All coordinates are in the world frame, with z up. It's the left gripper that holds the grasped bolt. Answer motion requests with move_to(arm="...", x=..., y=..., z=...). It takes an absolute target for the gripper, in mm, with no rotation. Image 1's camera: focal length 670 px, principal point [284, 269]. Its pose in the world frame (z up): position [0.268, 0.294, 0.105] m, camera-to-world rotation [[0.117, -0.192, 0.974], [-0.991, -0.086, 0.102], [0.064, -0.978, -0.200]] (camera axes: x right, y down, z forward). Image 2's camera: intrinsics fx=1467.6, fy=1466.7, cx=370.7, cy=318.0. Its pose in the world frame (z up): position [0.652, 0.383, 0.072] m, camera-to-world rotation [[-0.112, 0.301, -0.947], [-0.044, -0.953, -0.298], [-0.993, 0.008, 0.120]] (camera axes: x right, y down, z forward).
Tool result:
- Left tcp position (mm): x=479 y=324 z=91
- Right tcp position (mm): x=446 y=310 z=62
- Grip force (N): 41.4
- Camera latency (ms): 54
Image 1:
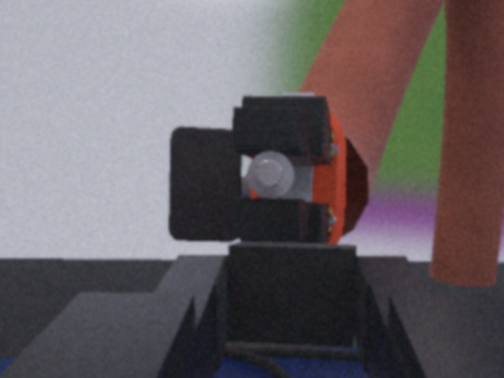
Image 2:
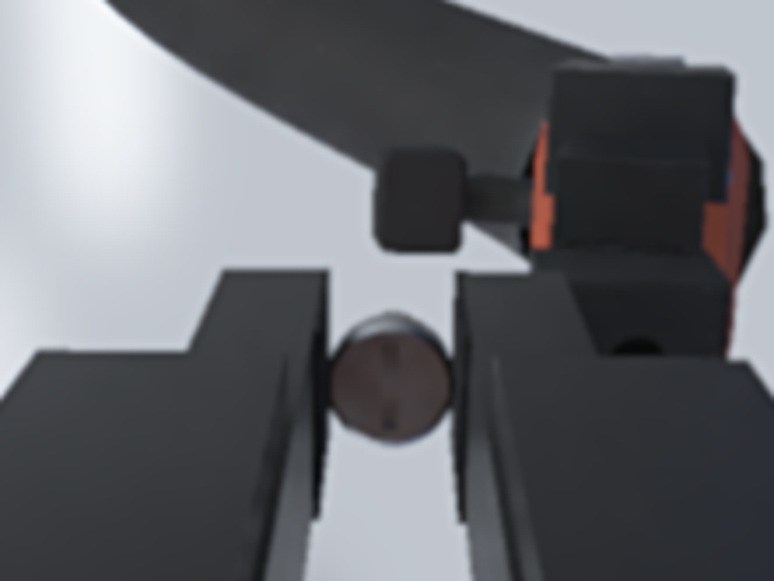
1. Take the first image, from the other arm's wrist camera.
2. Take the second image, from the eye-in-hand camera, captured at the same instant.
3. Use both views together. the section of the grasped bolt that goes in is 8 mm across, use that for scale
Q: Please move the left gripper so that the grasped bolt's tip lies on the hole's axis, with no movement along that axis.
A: move_to(arm="left", x=476, y=318, z=58)
